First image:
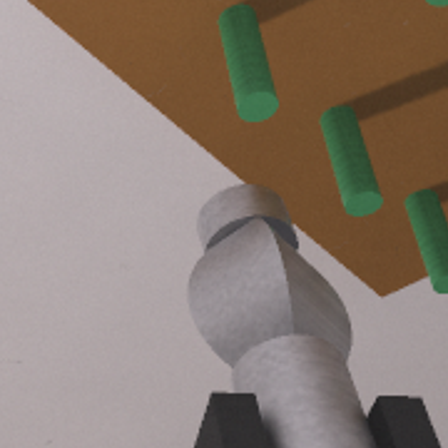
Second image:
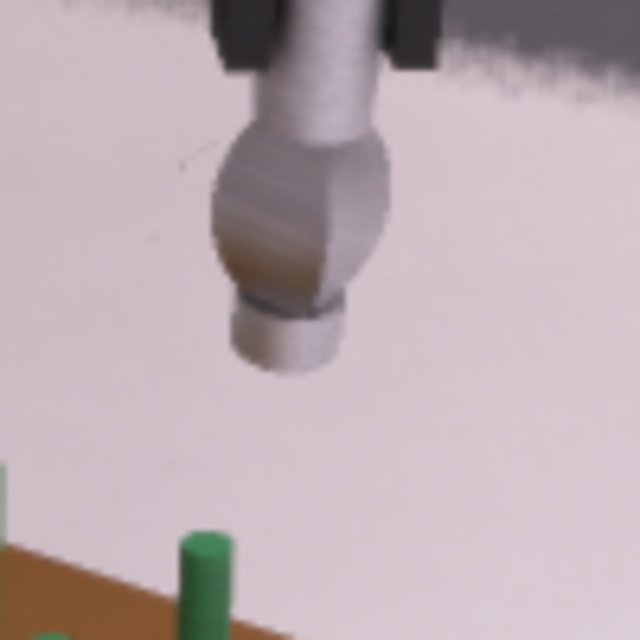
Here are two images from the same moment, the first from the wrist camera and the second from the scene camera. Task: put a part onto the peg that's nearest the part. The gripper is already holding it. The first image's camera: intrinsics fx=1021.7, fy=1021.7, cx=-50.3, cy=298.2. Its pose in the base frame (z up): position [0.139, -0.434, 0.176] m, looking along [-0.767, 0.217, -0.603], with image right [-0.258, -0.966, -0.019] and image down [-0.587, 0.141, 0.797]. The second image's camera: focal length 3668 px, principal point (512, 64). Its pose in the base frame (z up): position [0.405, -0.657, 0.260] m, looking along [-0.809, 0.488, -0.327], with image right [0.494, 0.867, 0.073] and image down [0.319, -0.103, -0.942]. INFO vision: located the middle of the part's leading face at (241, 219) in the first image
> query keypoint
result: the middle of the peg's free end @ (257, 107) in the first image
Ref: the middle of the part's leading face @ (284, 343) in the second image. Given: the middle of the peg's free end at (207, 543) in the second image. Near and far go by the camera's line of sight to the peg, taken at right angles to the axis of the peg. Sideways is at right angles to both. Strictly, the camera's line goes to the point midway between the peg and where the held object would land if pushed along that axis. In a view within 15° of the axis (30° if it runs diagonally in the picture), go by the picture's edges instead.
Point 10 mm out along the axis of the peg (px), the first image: (266, 144)
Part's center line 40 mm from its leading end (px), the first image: (293, 393)
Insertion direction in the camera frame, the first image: [0.02, -0.80, 0.60]
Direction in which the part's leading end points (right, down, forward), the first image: [0.03, -0.67, 0.74]
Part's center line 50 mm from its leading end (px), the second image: (323, 21)
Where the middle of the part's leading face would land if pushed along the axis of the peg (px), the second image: (272, 549)
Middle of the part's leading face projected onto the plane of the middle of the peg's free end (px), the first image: (215, 94)

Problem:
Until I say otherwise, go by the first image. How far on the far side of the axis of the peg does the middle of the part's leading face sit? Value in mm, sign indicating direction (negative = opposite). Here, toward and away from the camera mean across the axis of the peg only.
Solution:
-5.8

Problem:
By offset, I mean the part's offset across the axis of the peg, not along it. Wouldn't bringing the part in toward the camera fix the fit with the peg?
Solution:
No

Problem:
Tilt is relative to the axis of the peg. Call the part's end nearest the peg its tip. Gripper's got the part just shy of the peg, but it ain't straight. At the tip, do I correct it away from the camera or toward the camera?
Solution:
Toward

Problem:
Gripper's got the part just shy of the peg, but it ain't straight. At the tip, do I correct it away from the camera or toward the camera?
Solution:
Toward

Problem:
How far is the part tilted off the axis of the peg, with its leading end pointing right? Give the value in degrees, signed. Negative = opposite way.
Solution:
-3.4

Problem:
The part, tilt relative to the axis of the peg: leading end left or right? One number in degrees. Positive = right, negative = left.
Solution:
-3.4

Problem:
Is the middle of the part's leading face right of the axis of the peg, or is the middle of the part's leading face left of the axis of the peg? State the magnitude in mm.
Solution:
Left, 6.9 mm

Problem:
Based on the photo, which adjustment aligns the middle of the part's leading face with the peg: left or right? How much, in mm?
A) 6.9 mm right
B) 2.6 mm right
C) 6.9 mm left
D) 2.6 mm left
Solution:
A

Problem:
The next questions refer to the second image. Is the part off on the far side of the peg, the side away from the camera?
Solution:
No

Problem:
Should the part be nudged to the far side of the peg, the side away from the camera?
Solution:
Yes

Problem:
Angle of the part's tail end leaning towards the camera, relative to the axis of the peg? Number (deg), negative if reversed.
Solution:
10.7

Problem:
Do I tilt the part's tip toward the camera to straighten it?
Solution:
Yes.
